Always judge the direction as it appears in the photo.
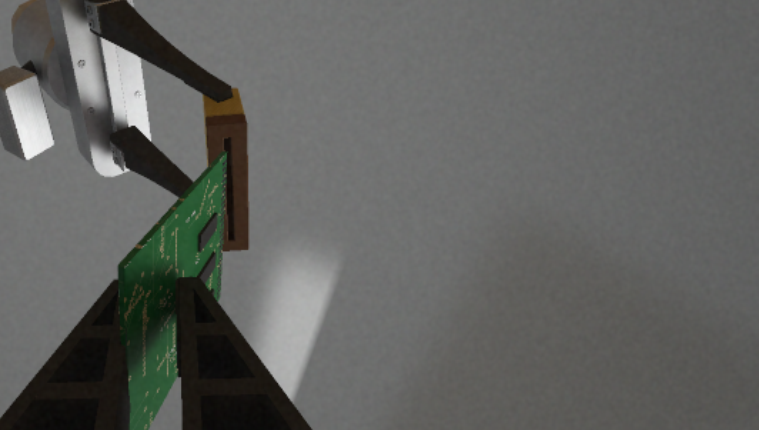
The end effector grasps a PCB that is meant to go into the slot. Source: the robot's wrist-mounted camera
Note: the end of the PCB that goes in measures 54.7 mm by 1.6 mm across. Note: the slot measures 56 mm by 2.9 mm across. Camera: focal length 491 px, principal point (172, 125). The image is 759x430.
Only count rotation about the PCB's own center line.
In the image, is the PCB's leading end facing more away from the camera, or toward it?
away

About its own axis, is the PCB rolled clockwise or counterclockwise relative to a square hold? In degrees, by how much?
2° clockwise
